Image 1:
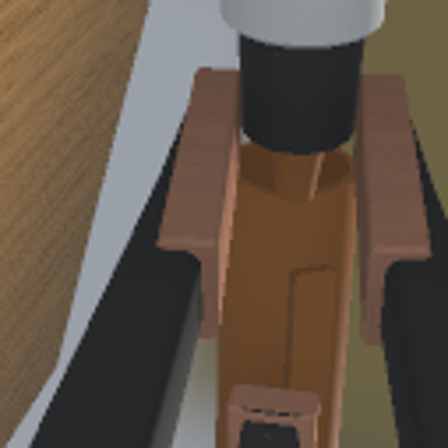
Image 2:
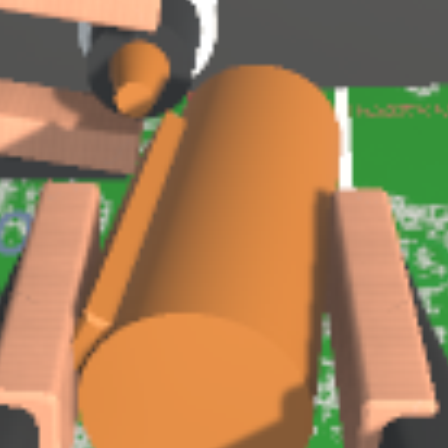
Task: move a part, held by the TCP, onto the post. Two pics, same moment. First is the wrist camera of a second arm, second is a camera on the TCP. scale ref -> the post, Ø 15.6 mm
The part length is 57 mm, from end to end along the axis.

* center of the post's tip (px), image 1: [295, 193]
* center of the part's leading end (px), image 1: [290, 164]
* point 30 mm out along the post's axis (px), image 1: [288, 365]
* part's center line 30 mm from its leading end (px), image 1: [282, 337]
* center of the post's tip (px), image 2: [134, 99]
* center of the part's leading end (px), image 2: [259, 140]
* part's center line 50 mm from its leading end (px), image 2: [205, 367]
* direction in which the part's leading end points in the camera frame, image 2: [0.14, -0.23, 0.96]
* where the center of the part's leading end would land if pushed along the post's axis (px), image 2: [258, 123]
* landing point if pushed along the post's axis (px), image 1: [291, 133]
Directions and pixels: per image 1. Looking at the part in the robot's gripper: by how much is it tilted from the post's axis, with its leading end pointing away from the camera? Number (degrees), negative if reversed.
7
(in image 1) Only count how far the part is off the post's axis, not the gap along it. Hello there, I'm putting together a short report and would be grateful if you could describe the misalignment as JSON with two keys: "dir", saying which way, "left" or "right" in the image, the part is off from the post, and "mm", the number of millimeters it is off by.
{"dir": "left", "mm": 1}
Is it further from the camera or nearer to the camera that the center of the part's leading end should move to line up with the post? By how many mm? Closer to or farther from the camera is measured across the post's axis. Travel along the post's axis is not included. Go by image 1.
nearer, 16 mm
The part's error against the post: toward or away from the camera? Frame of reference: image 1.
Away
